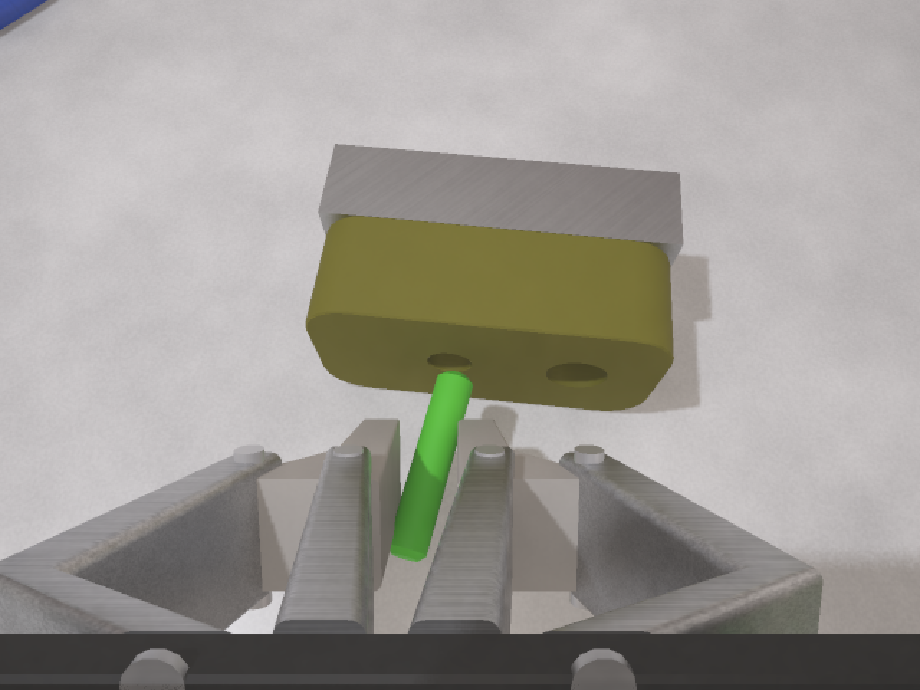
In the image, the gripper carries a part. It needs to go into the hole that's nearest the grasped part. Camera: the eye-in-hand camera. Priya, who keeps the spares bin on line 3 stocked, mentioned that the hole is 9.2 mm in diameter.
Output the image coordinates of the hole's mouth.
(449,362)
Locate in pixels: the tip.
(456,376)
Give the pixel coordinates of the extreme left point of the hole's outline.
(428,360)
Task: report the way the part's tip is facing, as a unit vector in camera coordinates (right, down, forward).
[0.25, -0.87, 0.43]
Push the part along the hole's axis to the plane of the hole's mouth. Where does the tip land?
(458,357)
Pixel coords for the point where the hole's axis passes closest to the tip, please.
(447,381)
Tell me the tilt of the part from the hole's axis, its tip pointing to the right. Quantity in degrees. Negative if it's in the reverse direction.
+8
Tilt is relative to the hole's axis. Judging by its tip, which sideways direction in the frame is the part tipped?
Right
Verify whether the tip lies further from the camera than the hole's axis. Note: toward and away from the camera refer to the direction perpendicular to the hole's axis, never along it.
No
